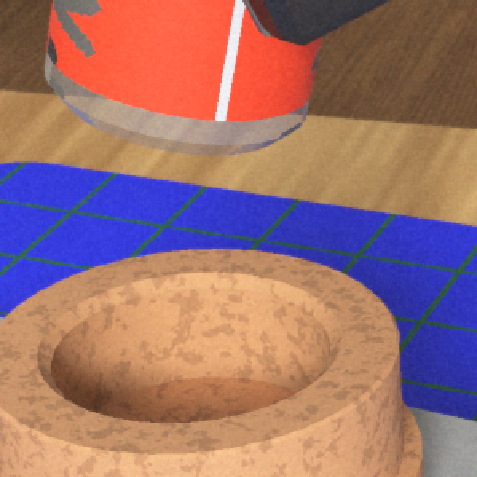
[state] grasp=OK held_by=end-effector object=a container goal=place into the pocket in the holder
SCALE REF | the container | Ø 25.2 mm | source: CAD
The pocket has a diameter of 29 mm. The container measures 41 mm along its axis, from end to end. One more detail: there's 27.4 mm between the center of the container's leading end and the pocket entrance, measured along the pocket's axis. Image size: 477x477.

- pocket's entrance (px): (190, 343)
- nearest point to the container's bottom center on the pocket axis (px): (167, 98)

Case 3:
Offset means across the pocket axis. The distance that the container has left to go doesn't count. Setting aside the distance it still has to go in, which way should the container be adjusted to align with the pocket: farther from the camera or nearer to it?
Farther
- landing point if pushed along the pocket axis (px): (197, 354)
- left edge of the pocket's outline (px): (49, 355)

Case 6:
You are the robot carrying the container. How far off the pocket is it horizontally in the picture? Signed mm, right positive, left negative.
+1 mm

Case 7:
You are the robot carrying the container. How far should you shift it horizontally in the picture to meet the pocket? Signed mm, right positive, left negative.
-1 mm

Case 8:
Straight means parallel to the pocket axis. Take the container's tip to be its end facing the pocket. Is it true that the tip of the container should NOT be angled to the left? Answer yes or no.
yes
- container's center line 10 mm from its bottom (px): (190, 10)
